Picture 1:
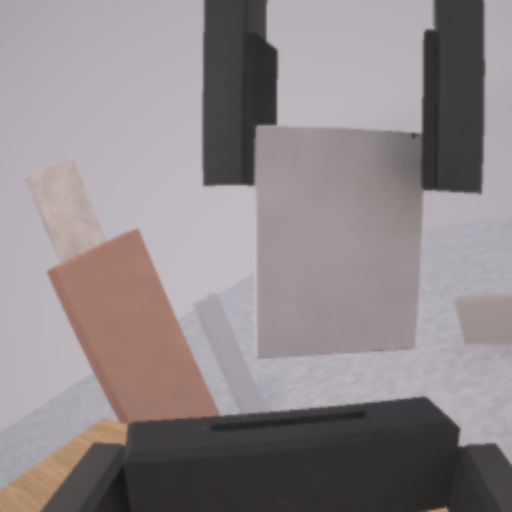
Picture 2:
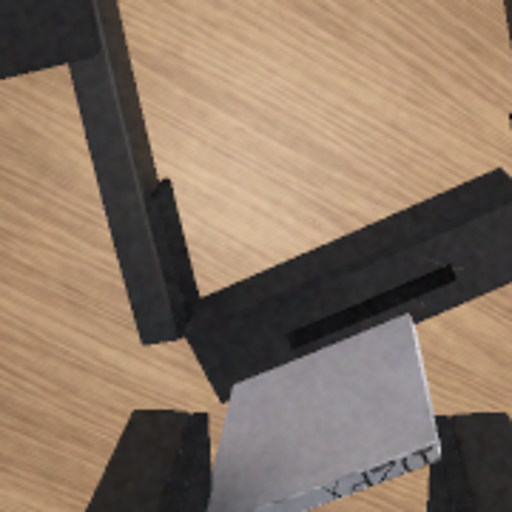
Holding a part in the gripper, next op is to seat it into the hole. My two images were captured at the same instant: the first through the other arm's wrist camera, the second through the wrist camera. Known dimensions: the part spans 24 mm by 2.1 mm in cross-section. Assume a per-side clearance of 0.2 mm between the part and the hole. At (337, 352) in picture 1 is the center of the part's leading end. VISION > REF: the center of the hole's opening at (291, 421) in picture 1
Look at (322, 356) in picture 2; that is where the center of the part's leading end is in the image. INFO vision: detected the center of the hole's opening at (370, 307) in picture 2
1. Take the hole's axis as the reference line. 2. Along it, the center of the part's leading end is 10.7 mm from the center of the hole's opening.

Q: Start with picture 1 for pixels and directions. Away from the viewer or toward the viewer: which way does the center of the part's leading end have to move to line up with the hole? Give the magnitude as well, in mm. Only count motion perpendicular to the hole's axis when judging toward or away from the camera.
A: toward, 2 mm
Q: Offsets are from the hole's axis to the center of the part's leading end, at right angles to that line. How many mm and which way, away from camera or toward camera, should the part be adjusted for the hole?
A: 2 mm toward the camera.
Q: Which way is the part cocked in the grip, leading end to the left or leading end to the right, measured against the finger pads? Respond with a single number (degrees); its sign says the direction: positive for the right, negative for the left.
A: 0
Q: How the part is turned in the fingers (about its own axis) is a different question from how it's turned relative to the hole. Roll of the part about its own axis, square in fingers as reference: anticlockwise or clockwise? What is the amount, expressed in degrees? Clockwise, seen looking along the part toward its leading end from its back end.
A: anticlockwise, 25°
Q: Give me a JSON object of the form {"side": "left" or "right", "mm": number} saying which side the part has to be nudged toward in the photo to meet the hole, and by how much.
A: {"side": "left", "mm": 7}
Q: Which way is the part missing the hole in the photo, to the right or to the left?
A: It's missing it to the right.
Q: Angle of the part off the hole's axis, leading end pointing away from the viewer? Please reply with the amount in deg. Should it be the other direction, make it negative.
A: -1
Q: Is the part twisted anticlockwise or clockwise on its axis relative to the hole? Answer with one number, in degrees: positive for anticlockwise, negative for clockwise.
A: 0
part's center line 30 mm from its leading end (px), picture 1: (342, 142)
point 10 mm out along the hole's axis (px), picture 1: (291, 359)
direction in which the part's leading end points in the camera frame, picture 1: [-0.01, 0.97, 0.25]
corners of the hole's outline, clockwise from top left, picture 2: (284, 334), (450, 263), (457, 280), (292, 350)
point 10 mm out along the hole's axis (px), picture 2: (373, 335)
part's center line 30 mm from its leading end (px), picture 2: (318, 485)
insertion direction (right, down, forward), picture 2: [0.00, -0.23, 0.97]
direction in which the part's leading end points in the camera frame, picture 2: [-0.01, -0.24, 0.97]
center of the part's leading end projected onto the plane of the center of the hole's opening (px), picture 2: (324, 325)
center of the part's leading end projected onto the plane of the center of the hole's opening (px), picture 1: (335, 418)
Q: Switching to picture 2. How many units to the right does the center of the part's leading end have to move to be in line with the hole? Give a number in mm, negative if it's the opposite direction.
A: +6
